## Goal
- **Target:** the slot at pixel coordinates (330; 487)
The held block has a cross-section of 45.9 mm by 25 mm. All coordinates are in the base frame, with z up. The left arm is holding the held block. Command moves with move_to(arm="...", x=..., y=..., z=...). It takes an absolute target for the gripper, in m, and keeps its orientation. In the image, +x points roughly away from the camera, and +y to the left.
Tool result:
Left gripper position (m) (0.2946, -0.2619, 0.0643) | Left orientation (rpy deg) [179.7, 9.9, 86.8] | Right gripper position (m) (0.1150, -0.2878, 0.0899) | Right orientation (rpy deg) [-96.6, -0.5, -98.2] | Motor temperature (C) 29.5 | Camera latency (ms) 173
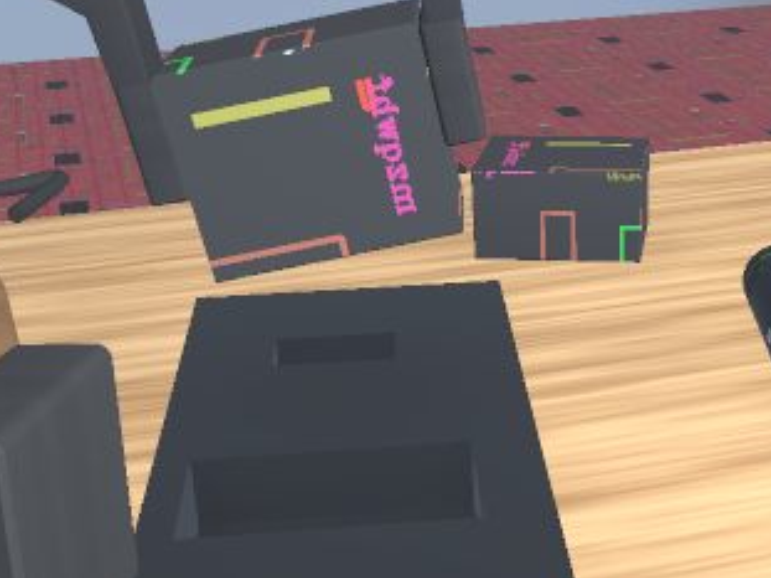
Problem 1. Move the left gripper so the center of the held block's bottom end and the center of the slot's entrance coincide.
move_to(arm="left", x=0.2506, y=-0.2575, z=0.0342)
